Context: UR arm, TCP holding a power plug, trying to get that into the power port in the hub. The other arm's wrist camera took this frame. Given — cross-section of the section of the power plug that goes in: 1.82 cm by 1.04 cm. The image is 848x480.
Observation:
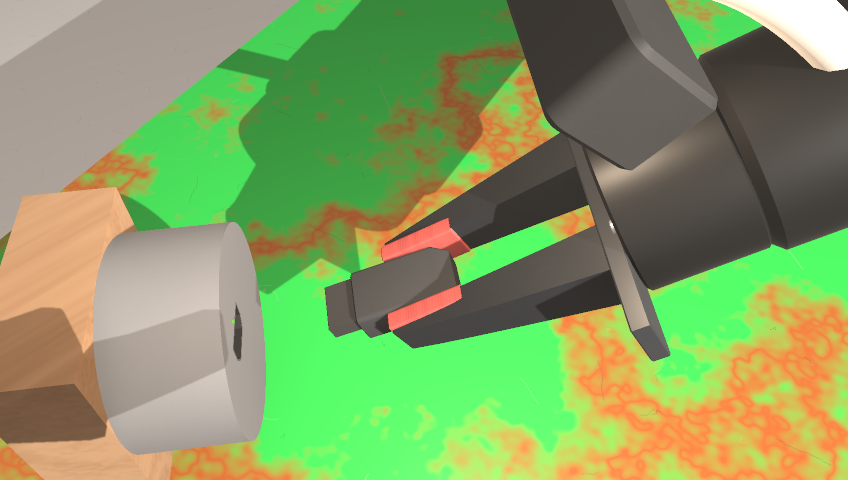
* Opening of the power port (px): [238, 334]
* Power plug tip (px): [332, 315]
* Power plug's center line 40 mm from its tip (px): [435, 281]
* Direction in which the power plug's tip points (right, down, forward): [-0.94, 0.32, 0.16]
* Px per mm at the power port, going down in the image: 2.8
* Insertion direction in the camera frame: [-0.99, 0.11, -0.06]
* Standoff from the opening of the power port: 33.8 mm
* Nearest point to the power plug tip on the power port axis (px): [332, 324]
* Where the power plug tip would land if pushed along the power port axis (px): [238, 325]
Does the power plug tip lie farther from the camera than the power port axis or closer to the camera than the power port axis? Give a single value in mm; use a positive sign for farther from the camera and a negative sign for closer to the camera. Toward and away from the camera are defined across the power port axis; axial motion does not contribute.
2.3
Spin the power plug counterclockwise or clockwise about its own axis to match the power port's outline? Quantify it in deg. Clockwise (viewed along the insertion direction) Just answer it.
Clockwise, 2.8°
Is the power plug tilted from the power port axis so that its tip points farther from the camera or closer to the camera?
Farther
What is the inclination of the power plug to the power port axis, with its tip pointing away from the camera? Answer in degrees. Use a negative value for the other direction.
13.7
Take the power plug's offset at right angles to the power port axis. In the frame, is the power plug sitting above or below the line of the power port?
Above
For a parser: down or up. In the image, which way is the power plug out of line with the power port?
up
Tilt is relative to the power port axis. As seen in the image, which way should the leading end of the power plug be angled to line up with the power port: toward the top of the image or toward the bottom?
top
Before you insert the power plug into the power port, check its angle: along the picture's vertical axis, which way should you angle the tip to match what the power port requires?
Up
